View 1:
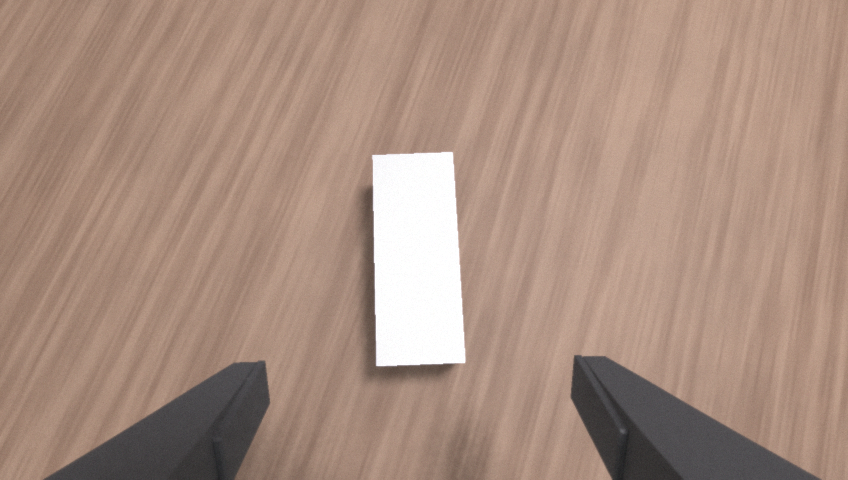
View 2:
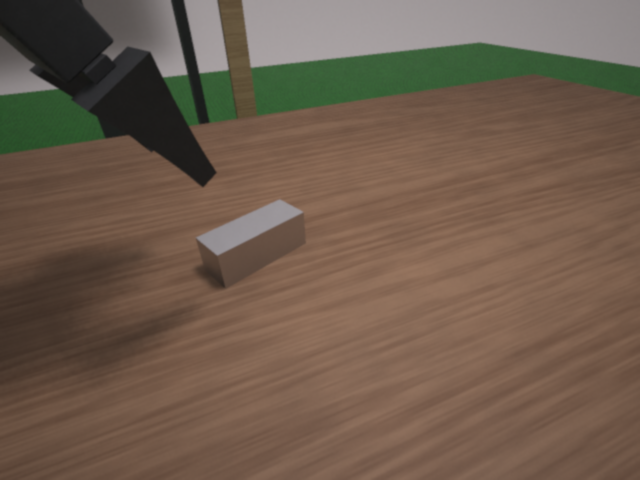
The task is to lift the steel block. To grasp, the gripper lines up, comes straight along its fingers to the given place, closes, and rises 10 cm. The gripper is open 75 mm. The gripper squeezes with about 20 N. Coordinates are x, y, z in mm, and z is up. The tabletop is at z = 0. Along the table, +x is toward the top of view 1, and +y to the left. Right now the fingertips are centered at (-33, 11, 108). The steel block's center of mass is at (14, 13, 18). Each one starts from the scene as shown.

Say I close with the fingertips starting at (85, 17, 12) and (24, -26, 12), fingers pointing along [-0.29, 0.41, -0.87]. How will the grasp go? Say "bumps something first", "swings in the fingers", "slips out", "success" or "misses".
slips out

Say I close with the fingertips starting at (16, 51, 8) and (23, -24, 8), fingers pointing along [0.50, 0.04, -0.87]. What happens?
It's held firmly, and lifts cleanly.

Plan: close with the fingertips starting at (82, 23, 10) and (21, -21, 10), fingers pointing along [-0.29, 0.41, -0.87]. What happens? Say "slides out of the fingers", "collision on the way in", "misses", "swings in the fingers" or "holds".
slides out of the fingers

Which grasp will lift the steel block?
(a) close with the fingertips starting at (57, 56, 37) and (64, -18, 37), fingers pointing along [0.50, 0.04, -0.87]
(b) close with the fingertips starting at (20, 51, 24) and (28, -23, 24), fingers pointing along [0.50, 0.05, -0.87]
(b)

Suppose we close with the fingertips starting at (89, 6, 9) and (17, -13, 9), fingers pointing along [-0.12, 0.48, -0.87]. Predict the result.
It slips out as the fingers close.

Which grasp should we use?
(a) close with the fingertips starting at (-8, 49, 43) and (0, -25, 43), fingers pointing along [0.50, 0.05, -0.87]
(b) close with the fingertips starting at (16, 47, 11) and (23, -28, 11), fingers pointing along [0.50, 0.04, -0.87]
(b)

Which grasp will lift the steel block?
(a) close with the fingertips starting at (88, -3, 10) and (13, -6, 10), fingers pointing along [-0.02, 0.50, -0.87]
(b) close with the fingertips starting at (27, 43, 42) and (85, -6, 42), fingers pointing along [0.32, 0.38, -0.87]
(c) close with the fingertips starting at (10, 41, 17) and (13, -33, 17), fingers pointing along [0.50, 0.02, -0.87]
(c)

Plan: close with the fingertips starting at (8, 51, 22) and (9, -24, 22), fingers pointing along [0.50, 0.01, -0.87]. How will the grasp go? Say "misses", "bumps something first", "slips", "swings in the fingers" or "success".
success

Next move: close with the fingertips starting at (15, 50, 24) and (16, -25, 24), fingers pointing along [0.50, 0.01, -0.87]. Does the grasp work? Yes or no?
Yes
